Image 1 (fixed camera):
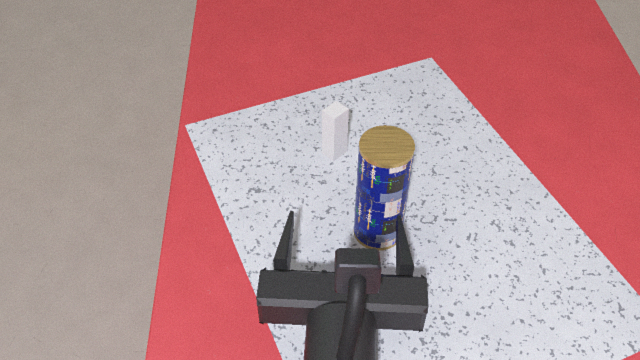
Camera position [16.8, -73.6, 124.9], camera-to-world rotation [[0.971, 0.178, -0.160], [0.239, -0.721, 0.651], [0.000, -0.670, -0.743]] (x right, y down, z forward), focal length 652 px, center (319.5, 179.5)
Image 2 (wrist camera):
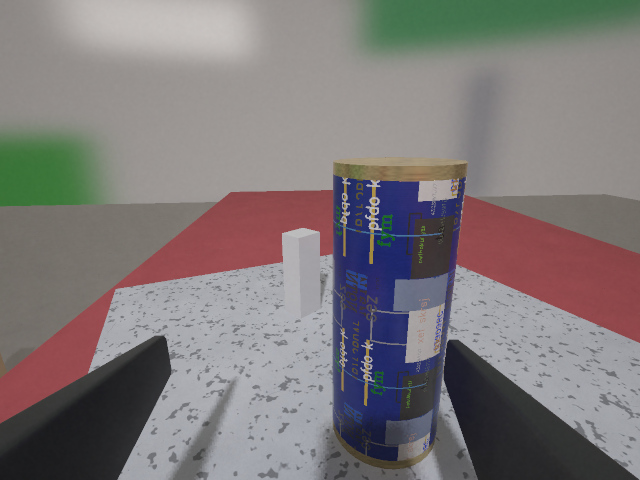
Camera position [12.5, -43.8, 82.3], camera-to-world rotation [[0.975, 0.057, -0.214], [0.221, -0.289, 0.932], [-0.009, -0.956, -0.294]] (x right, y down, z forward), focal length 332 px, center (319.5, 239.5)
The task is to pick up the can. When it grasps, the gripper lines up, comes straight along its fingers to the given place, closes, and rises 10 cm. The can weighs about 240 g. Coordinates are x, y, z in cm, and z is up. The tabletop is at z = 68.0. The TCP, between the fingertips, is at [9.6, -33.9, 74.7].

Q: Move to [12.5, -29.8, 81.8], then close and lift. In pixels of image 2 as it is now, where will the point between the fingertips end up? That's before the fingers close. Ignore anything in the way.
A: [398, 152]

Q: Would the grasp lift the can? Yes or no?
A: Yes

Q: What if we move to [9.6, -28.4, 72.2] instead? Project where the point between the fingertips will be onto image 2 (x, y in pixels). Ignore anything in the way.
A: [332, 333]

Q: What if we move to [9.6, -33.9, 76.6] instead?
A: [303, 310]
